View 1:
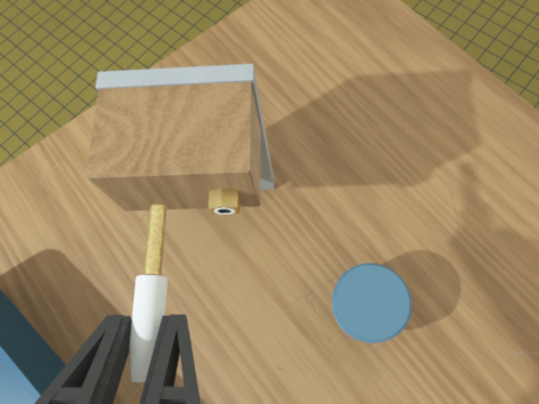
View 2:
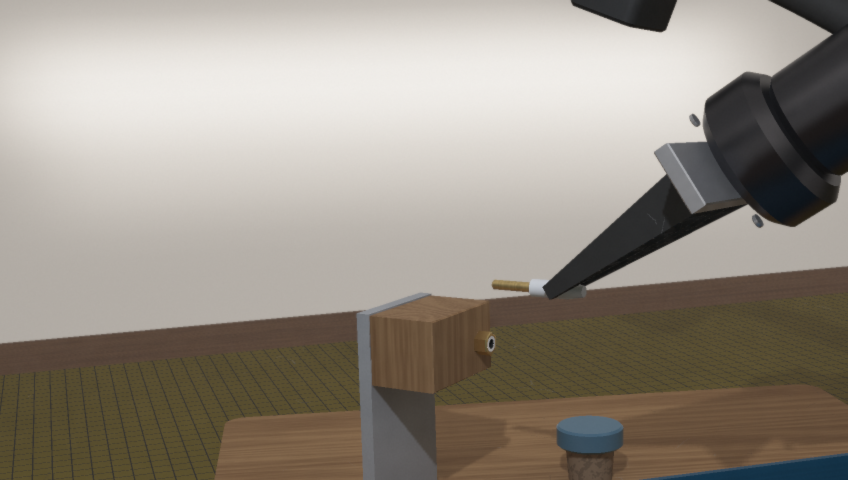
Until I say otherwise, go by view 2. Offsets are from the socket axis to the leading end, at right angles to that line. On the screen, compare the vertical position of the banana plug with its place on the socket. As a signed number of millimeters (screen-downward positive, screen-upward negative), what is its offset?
-24.5 mm
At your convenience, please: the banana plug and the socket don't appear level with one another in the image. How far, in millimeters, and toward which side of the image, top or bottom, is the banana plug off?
Toward the top, 24.5 mm
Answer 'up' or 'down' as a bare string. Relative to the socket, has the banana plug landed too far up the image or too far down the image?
up
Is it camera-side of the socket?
Yes.
